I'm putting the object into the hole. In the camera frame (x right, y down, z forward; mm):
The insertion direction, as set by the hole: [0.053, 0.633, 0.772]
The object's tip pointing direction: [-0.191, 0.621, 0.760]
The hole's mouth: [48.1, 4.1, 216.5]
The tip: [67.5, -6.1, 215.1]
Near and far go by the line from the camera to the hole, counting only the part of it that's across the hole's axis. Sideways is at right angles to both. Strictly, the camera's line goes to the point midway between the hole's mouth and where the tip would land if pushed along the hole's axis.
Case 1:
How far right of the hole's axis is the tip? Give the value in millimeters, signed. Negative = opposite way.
16.3

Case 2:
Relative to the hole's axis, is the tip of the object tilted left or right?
left

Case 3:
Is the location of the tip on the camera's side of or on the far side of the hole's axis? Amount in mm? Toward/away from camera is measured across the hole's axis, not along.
far side, 13.2 mm
